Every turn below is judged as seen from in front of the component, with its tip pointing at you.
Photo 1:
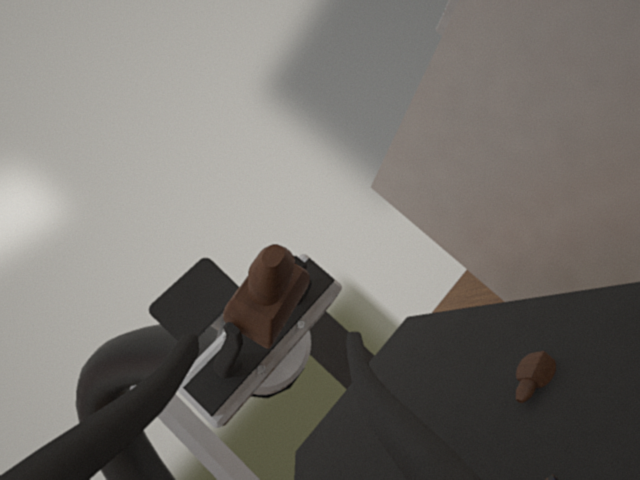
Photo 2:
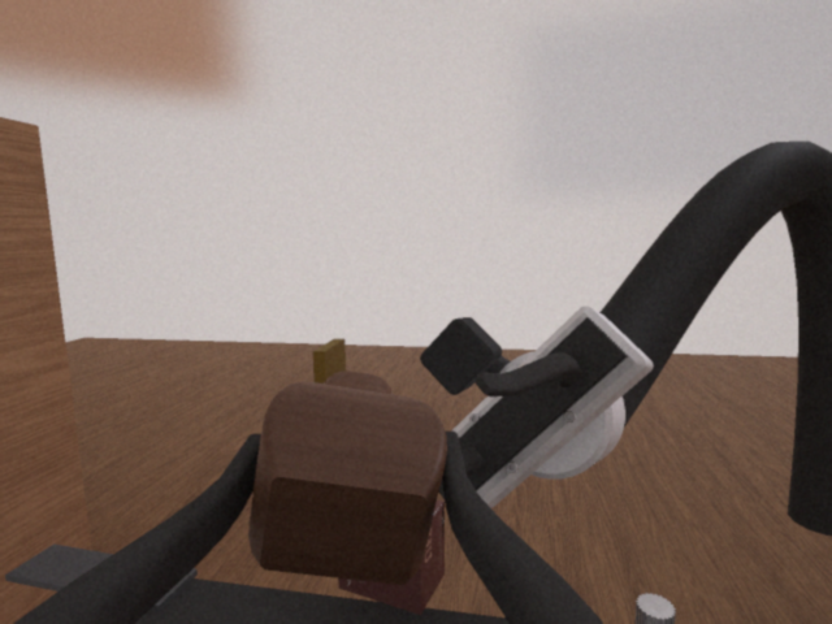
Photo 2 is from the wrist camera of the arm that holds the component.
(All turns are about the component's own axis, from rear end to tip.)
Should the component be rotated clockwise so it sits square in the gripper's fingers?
Yes
